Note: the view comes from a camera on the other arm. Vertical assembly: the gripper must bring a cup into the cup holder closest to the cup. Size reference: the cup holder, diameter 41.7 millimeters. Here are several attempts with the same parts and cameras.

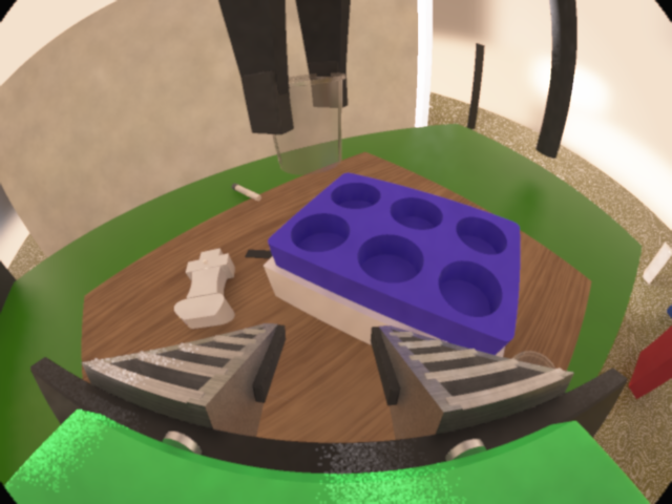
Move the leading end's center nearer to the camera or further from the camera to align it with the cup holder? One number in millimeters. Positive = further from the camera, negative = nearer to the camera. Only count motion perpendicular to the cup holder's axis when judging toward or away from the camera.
0
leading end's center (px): [310, 160]
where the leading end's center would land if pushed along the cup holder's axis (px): [320, 231]
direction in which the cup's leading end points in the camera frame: [0.06, 0.71, 0.70]

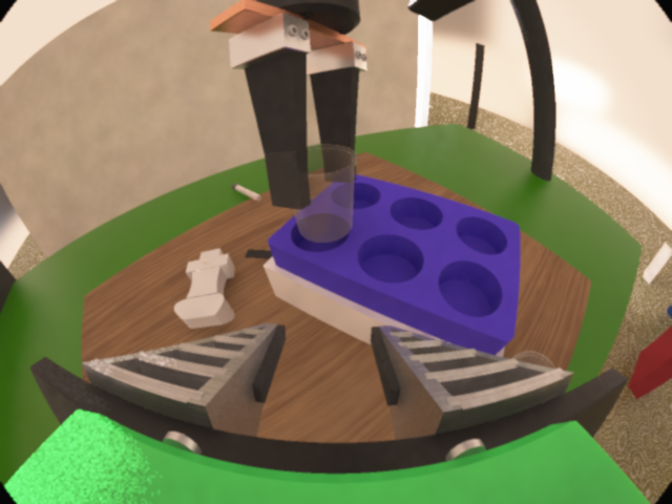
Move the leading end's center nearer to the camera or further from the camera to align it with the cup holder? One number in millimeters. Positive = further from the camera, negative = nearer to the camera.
+4
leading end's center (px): [325, 224]
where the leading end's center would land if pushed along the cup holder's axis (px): [326, 233]
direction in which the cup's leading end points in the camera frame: [0.06, 0.71, 0.70]

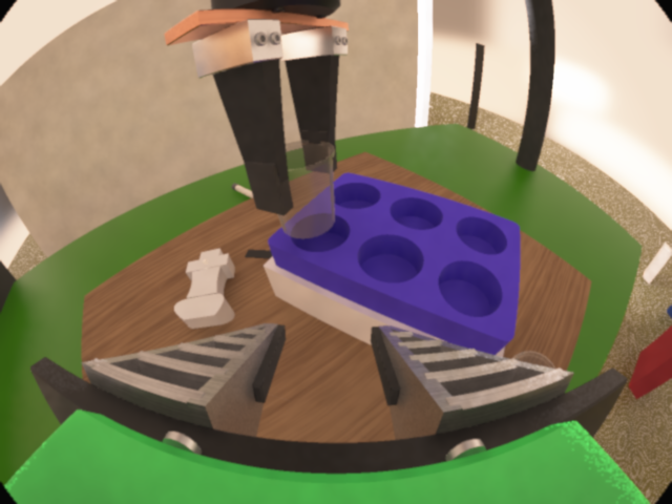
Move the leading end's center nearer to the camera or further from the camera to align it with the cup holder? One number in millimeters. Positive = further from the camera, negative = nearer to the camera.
+1
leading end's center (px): [308, 220]
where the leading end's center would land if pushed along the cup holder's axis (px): [310, 233]
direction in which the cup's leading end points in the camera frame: [0.09, 0.71, 0.70]

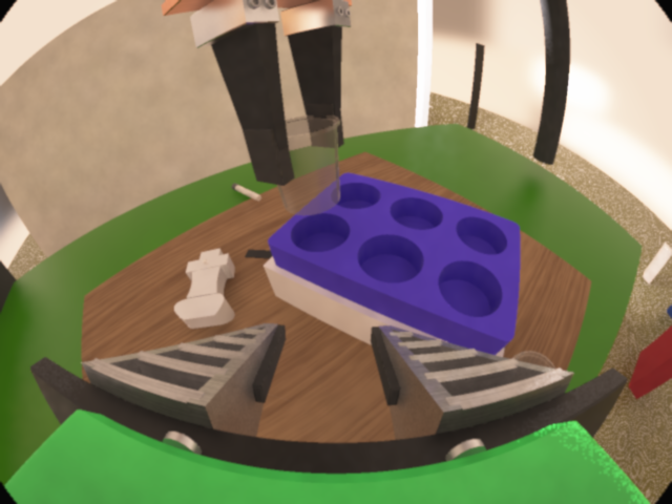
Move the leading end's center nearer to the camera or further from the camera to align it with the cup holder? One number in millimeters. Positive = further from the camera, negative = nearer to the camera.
+1
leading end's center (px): [311, 199]
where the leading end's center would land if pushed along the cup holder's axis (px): [316, 232]
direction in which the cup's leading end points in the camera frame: [0.10, 0.72, 0.68]

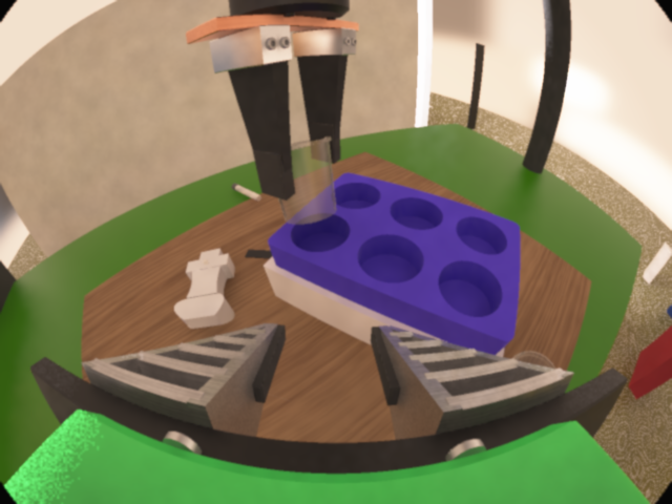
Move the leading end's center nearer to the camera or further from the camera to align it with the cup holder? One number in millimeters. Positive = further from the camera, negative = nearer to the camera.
-4
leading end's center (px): [310, 213]
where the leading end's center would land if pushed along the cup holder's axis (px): [312, 228]
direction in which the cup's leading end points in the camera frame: [0.16, 0.87, 0.47]

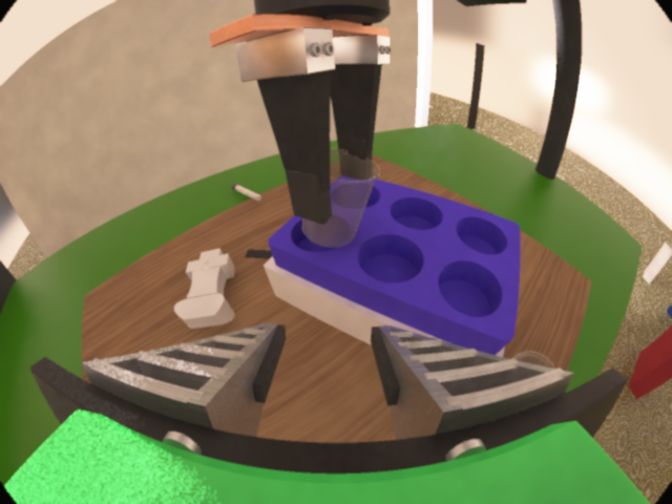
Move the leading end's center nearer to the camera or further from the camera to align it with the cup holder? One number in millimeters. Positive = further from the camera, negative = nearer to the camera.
+6
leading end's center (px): [328, 228]
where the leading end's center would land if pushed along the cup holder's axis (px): [329, 235]
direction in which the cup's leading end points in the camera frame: [-0.17, 0.71, 0.69]

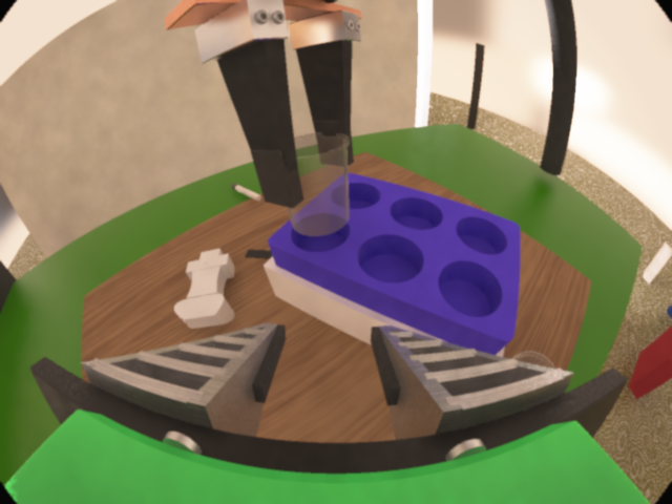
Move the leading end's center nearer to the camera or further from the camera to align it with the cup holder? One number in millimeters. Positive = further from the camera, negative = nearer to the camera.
+11
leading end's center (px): [320, 218]
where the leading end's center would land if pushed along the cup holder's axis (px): [323, 240]
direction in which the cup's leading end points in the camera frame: [0.11, 0.74, 0.66]

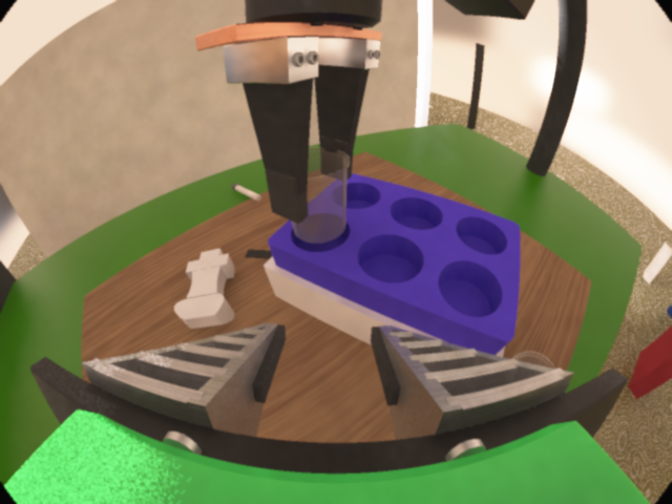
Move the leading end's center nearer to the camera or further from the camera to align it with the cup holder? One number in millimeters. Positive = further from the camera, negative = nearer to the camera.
0
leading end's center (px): [319, 225]
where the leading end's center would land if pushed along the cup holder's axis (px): [320, 231]
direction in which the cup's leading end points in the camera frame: [0.06, 0.71, 0.71]
